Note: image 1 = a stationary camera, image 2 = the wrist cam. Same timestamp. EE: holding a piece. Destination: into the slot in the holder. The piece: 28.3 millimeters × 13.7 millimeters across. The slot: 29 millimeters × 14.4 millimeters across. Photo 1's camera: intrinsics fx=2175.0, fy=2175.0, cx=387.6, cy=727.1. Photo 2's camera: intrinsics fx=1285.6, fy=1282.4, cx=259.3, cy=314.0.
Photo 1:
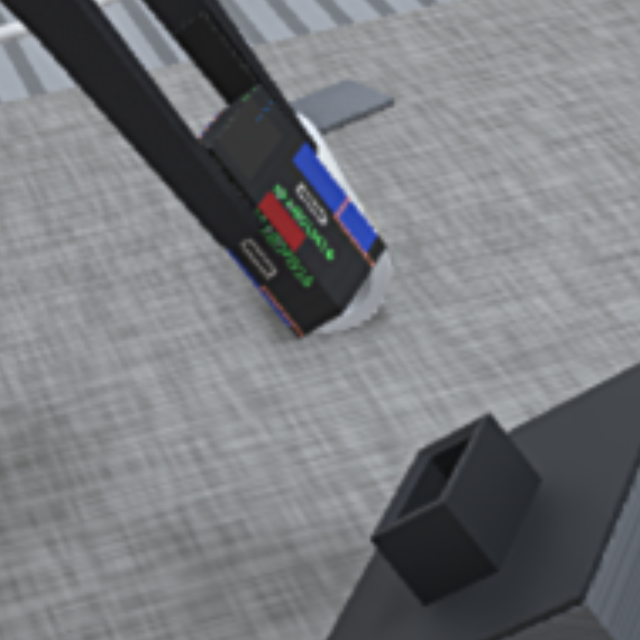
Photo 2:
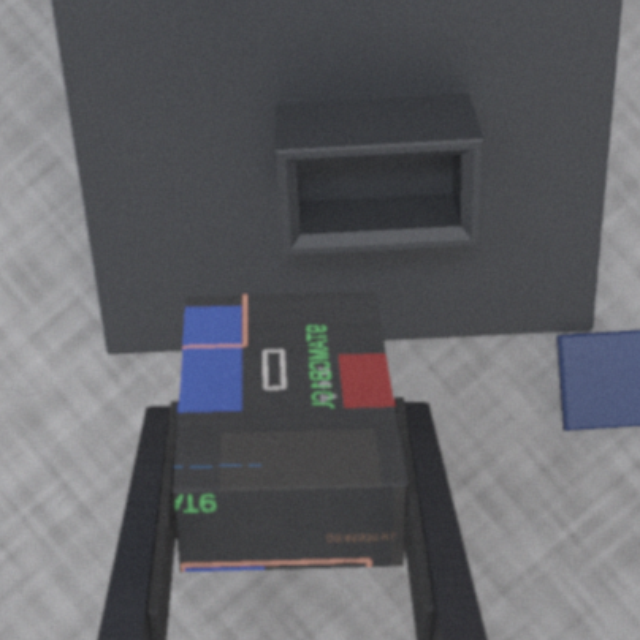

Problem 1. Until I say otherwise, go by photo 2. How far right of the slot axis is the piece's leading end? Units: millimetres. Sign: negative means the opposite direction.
-18
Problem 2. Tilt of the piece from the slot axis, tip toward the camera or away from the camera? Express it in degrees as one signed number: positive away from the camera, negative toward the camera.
0
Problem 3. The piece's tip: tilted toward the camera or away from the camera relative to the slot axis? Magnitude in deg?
0°
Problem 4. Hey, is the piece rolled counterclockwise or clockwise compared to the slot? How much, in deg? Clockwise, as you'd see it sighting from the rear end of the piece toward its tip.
2° clockwise
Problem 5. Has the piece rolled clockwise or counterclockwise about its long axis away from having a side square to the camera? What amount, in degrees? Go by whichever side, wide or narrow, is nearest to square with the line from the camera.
1° clockwise
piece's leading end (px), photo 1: [343, 292]
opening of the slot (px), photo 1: [429, 474]
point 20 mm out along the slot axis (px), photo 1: [374, 404]
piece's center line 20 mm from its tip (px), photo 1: [286, 220]
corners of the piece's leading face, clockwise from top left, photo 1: [343, 273], [387, 246], [344, 313], [299, 340]
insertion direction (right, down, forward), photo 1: [0.60, 0.71, 0.36]
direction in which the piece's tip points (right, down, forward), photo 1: [0.61, 0.70, 0.38]
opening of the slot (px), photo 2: [380, 200]
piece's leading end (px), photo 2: [281, 330]
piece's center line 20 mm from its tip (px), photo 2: [285, 410]
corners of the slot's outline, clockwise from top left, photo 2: [296, 168], [463, 159], [461, 231], [300, 239]
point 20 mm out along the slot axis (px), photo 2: [389, 257]
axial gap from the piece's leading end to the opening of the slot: 40 mm
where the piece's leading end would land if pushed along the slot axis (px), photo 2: [280, 207]
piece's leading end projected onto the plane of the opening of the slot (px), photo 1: [452, 431]
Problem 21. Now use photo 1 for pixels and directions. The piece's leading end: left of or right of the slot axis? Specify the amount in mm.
10 mm right
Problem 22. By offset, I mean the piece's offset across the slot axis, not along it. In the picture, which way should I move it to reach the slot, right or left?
left
